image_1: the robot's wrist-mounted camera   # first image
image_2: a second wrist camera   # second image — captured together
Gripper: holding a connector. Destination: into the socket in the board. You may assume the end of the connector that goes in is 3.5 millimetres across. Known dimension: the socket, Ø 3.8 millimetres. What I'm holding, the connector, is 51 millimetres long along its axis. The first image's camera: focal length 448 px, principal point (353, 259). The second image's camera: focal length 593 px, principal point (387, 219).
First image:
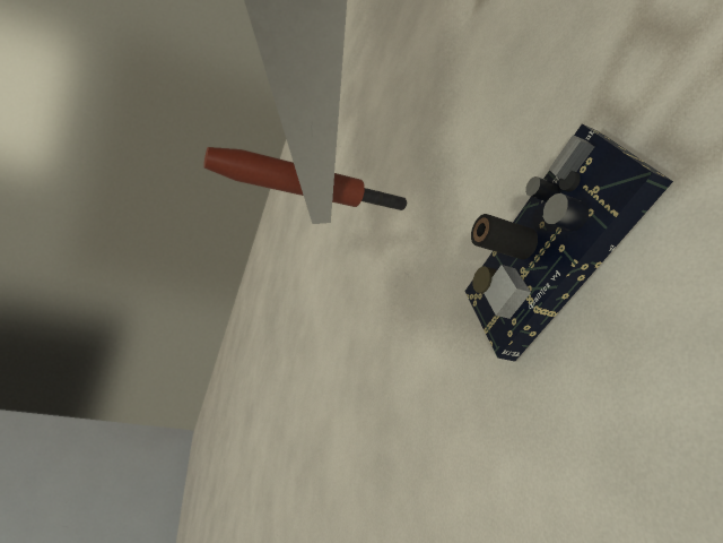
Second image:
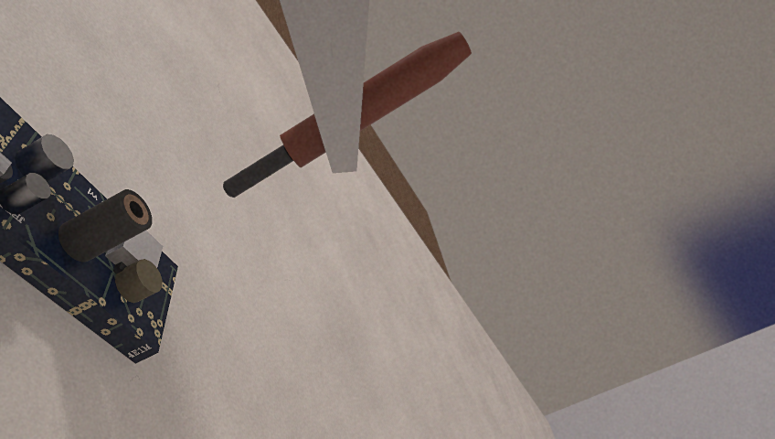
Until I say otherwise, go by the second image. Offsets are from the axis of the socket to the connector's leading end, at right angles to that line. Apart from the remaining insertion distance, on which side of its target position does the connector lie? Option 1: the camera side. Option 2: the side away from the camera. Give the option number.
1
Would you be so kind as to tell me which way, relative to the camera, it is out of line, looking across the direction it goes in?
Toward the camera
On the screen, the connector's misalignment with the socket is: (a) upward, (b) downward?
(b) downward
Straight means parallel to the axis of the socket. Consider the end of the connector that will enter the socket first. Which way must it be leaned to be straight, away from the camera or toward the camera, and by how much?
Away from the camera, 8°
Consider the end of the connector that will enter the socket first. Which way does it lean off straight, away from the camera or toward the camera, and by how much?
Toward the camera, 8°
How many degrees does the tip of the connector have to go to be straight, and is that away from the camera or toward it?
8°, away from the camera
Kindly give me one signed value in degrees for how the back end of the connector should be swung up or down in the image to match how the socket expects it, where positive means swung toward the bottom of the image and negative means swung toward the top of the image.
+4°
